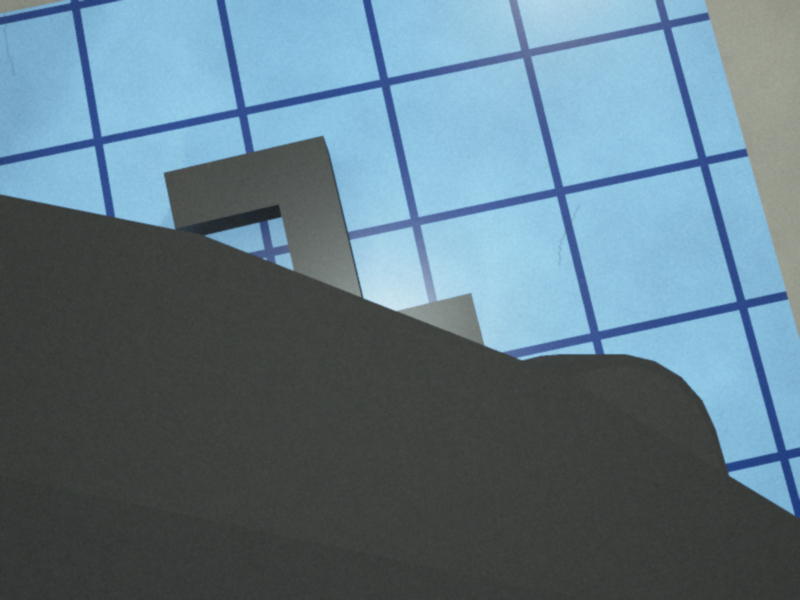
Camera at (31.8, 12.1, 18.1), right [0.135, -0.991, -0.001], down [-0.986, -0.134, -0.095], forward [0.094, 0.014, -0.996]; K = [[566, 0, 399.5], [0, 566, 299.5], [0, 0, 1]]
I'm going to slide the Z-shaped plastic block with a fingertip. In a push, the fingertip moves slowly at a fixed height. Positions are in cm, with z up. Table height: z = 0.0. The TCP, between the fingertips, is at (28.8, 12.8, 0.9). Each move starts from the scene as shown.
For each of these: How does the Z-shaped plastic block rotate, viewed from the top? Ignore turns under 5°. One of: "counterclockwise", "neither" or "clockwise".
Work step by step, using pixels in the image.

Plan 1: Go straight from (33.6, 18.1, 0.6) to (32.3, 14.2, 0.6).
Center of mass: (325, 264)
Path: (216, 270) to (335, 326)
Looking along the push, its line passes 1.6 cm right of the center of mass.
Pushing on the right turns it counterclockwise.
Answer: counterclockwise

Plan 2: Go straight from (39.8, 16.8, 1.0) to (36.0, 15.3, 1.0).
Center of mass: (325, 264)
Path: (286, 80) to (314, 202)
Looking along the push, its line passes 0.1 cm left of the center of mass.
That leaves almost no lever to turn it.
Answer: neither

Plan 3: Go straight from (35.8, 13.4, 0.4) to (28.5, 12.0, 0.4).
Center of mass: (325, 264)
Path: (376, 222) to (386, 461)
Looking along the push, its line passes 1.6 cm left of the center of mass.
Pushing on the left turns it clockwise.
Answer: clockwise

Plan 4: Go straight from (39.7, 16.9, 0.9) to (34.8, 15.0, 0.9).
Center of mass: (325, 264)
Path: (281, 83) to (317, 241)
Looking along the push, its line passes 0.1 cm right of the center of mass.
That leaves almost no lever to turn it.
Answer: neither

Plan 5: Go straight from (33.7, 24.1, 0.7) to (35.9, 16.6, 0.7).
Center of mass: (325, 264)
Path: (25, 241) to (274, 204)
Looking along the push, its line passes 2.1 cm left of the center of mass.
Pushing on the left turns it clockwise.
Answer: clockwise

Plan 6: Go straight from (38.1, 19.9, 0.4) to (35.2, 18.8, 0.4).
Center of mass: (325, 264)
Path: (185, 124) to (205, 218)
Looking along the push, its line passes 3.4 cm right of the center of mass.
Pushing on the right turns it counterclockwise.
Answer: counterclockwise

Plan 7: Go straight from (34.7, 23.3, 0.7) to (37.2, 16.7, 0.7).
Center of mass: (325, 264)
Path: (55, 213) to (277, 161)
Looking along the push, its line passes 3.5 cm left of the center of mass.
Pushing on the left turns it clockwise.
Answer: clockwise

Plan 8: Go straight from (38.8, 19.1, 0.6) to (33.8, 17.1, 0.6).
Center of mass: (325, 264)
Path: (213, 105) to (248, 266)
Looking along the push, its line passes 2.4 cm right of the center of mass.
Pushing on the right turns it counterclockwise.
Answer: counterclockwise
